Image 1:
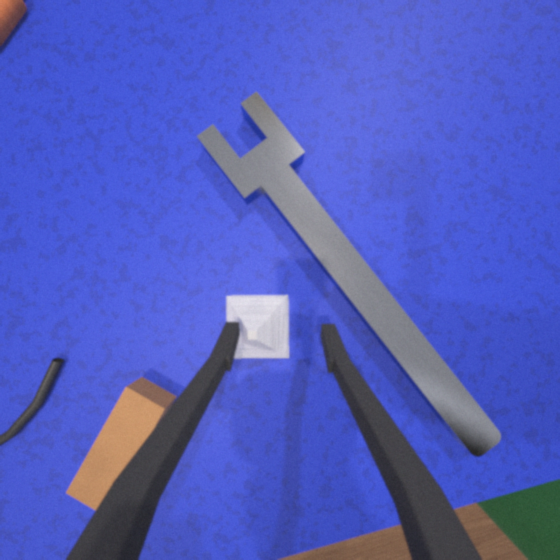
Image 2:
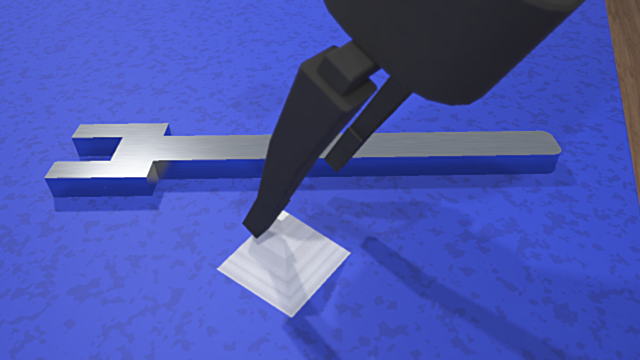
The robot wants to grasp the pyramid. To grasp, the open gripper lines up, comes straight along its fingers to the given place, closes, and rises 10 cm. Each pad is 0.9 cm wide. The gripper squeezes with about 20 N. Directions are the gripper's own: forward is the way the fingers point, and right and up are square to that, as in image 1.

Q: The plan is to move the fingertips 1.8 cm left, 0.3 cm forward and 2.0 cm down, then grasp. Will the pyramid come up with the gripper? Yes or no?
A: No
